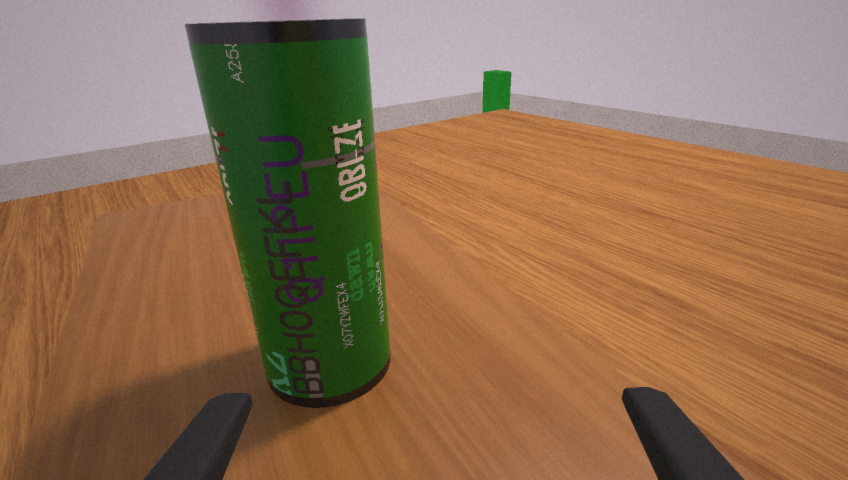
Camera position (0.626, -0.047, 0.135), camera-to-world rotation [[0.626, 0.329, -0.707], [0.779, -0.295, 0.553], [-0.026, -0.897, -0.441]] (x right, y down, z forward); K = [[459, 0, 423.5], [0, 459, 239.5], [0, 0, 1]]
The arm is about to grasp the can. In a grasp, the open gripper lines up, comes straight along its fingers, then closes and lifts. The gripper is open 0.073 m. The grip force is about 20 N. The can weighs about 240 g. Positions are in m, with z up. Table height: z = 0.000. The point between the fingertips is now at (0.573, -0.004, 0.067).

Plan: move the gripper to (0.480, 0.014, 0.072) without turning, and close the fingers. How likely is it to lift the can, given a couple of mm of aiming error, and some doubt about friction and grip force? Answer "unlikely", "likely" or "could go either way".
likely
